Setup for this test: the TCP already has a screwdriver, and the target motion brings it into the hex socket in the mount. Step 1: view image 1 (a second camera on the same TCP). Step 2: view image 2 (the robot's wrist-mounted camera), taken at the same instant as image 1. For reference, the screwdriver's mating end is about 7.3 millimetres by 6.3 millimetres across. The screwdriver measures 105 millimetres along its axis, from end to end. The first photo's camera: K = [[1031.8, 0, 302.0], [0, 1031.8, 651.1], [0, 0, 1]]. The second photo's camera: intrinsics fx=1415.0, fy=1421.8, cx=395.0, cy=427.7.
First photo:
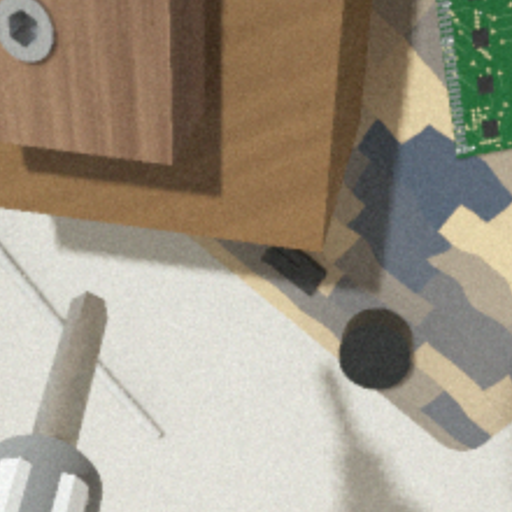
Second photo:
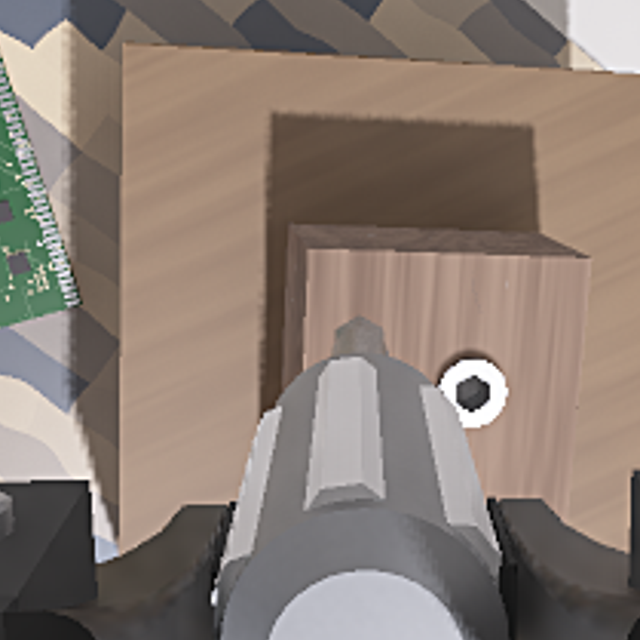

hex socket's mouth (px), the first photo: (23, 28)
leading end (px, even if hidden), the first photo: (90, 307)
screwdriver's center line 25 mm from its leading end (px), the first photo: (69, 382)
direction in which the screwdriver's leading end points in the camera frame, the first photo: [0.00, -0.74, 0.68]
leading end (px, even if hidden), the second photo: (359, 341)
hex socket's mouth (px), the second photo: (472, 393)
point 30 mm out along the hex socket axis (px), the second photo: (512, 436)
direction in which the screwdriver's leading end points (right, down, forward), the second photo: [-0.03, -0.25, 0.97]
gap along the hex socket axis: 70 mm
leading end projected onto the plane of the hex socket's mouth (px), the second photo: (301, 261)
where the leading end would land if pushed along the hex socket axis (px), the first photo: (176, 160)

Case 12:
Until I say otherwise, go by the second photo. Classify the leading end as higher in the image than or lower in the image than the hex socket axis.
higher

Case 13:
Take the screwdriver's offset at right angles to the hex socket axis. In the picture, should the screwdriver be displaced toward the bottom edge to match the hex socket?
Yes

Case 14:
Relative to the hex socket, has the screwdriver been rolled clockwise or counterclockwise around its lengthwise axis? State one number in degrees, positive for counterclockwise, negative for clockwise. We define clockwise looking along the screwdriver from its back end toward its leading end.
4.0

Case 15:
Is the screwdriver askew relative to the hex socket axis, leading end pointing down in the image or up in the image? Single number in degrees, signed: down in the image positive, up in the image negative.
0.9

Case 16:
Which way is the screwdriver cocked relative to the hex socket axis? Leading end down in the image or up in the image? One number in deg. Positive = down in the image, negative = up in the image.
0.9

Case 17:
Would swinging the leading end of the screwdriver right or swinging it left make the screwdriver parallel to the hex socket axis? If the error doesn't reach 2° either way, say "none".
left
